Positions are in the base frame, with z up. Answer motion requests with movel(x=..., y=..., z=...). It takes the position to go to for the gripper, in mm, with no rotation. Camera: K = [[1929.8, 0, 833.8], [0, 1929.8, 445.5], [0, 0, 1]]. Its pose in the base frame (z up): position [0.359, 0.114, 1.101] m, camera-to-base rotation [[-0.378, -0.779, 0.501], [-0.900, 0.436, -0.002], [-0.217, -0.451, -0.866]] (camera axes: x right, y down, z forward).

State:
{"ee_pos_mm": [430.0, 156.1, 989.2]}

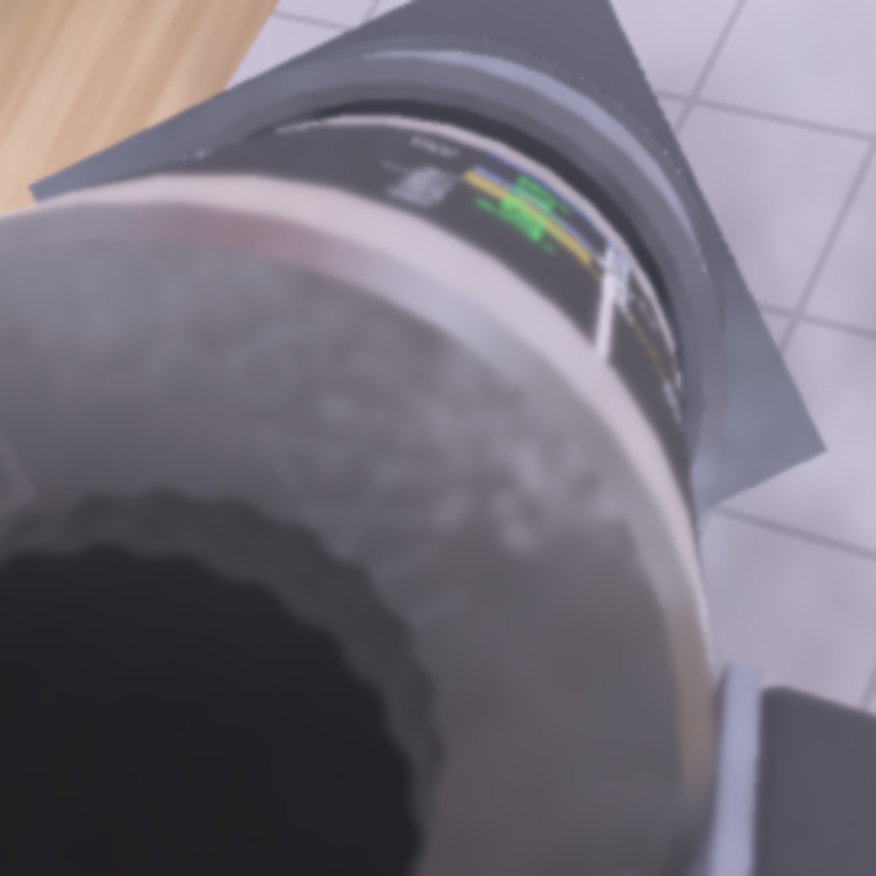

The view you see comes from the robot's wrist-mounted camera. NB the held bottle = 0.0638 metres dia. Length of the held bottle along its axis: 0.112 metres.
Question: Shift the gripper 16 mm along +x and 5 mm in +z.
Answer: movel(x=446.0, y=156.1, z=994.2)
